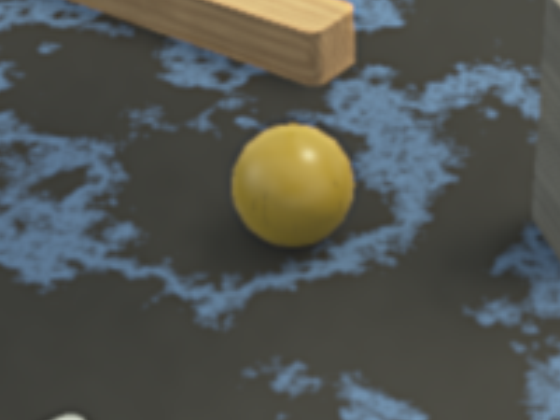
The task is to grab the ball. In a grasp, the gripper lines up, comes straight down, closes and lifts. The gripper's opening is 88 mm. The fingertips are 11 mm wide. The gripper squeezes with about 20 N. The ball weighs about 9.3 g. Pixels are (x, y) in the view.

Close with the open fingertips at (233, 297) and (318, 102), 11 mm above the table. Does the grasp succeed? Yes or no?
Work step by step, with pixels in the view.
Way in: clear.
The fingers overlap it by 20 mm from their tips.
Width at the pads: 30 mm
Once gripped, the pads press on it head-on.
Weight: about 9.3 g
Center of mass: (293, 185), 5 mm horizontally from the middle of where it's gripped
The pads can hold that.
Answer: Yes
